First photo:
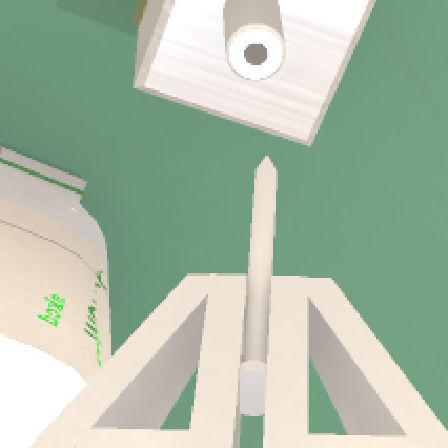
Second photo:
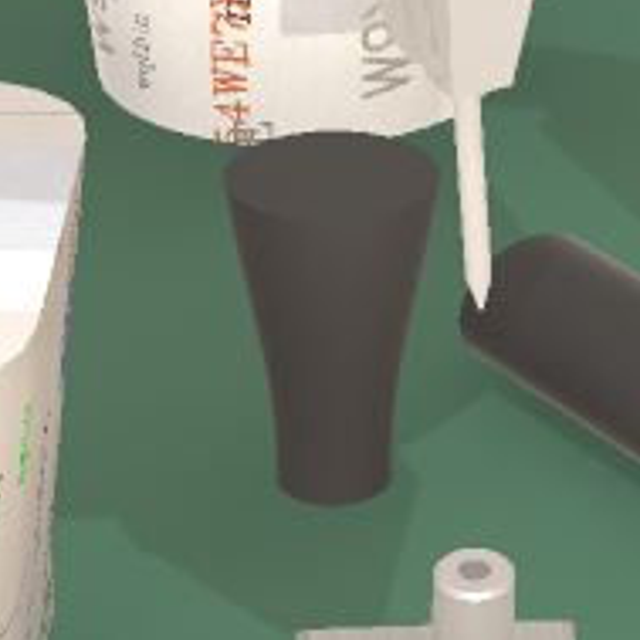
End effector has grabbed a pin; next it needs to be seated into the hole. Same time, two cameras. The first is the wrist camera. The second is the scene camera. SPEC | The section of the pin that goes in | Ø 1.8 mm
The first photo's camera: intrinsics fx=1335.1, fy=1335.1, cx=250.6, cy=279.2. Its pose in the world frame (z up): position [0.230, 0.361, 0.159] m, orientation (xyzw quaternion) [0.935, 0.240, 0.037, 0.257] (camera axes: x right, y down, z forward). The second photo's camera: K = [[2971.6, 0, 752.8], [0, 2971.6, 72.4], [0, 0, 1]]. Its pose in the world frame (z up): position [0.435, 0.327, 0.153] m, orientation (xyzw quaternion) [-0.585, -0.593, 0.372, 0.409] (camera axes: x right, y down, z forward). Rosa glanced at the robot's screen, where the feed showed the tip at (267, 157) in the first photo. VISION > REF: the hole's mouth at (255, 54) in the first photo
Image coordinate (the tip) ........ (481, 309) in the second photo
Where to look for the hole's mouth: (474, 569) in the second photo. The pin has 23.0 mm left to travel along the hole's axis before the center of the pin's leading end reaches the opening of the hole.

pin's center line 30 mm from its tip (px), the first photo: (254, 379)
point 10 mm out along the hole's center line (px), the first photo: (260, 95)
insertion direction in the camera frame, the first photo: [-0.04, -0.53, 0.85]
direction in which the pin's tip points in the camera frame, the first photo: [0.04, -0.57, 0.82]
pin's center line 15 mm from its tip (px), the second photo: (467, 119)
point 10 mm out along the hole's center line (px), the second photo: (476, 460)
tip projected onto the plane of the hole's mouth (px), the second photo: (475, 569)
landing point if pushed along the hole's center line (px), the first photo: (255, 53)
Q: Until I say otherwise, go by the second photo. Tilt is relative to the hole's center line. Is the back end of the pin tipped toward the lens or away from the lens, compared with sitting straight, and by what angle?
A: Away from the lens, 3°
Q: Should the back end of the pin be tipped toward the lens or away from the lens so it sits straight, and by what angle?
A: Toward the lens, 3°
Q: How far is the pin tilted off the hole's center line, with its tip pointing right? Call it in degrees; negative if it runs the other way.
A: 5
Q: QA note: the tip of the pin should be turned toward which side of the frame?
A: Left
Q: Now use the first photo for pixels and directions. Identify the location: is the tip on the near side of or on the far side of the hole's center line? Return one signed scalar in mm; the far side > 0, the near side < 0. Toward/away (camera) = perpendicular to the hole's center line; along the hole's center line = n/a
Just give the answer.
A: 0
